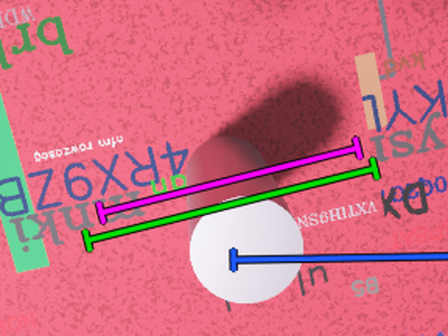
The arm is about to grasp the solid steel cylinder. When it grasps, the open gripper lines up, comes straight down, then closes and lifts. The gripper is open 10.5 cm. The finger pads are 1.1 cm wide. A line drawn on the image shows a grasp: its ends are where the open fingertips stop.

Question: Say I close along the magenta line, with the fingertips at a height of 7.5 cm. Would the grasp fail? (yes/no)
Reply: yes
